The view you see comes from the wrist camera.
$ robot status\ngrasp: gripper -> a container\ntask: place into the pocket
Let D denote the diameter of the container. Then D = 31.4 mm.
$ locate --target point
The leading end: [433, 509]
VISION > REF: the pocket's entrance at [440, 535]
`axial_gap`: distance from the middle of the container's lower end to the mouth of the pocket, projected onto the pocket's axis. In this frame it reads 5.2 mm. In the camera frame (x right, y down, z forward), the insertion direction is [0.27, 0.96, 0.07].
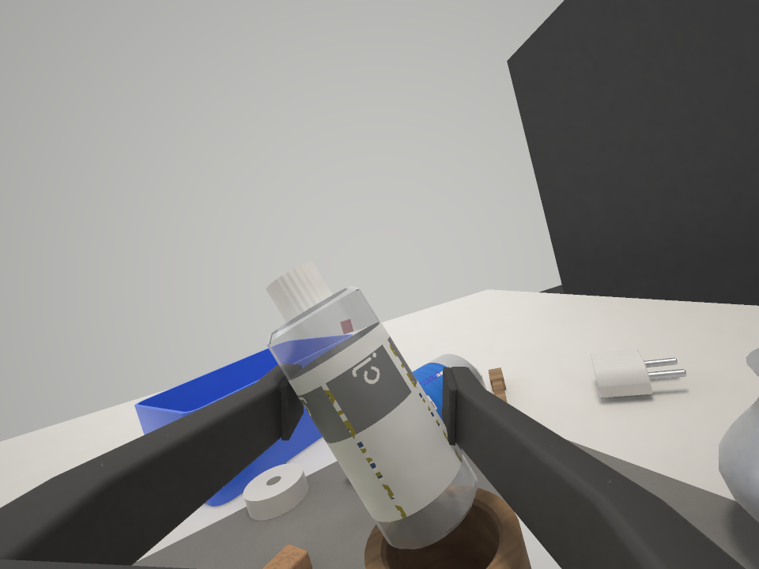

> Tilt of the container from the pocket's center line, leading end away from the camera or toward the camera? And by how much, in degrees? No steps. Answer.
5 degrees toward

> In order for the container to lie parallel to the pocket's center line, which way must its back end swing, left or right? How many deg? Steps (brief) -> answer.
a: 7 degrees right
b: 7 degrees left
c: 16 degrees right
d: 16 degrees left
Leading end at [433, 509]
50 mm back along its center line: [343, 363]
If it were straight, that would be at [387, 346]
The difference has a component of 48.2 px left
At about 3.48 px/mm, that's 48.2 / 3.48 = 13.9 mm
Its back end leans asin(13.9 / 50) = 16° that way, so its leading end points right
Answer: c

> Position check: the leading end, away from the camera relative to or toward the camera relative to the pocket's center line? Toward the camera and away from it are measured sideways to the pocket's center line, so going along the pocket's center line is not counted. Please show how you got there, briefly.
Leading end at [433, 509], pocket at [440, 535]
Gap along the axis ≈ 5.2 mm
Pushed straight in, it lands at [438, 525]
Its miss has a component of 9.9 px away from the camera
Scale that way ≈ 2.49 px/mm
Offset = 9.9 / 2.49 = 4.0 mm
Answer: Away
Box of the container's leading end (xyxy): [394, 476, 474, 549]
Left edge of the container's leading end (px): [394, 534]
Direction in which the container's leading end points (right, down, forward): [0.53, 0.85, -0.01]
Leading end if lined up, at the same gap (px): [435, 518]
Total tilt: 17 degrees
